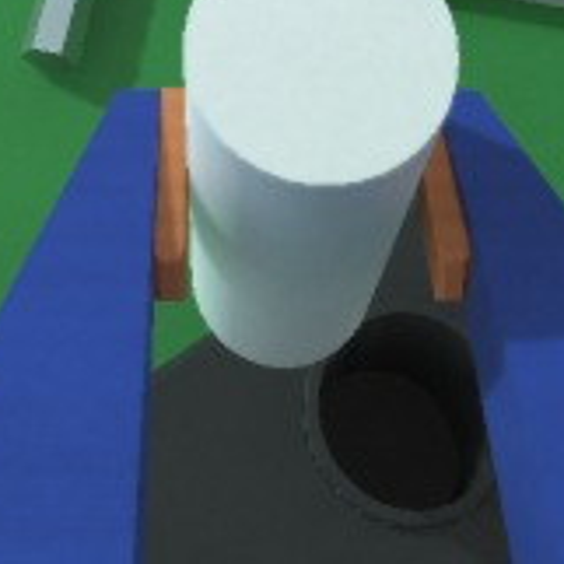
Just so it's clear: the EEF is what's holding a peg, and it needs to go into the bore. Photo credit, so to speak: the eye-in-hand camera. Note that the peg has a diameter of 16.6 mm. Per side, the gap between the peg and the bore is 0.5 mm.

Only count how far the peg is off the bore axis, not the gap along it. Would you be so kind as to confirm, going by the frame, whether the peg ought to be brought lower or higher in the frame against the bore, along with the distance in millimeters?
Lower, 9.1 mm
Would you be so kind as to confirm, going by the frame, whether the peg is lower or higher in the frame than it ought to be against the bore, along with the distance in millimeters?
Higher, 9.1 mm
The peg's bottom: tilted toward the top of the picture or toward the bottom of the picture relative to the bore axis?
Up
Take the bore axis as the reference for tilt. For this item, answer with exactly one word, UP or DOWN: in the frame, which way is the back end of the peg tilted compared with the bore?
DOWN
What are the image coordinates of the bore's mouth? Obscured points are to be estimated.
(409, 408)
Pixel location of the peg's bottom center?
(282, 270)
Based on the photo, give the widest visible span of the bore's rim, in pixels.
201 px
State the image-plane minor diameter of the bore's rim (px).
179 px
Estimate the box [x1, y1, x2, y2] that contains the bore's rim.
[318, 312, 500, 510]
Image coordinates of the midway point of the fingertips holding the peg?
(296, 107)
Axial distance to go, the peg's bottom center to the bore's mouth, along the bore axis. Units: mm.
Unclear when looking along the axis: roughly 4 to 21 mm. A look from the side would help.
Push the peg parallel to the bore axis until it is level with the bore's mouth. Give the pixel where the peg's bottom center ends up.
(274, 307)
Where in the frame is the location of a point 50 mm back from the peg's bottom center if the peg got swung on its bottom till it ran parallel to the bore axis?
(329, 59)
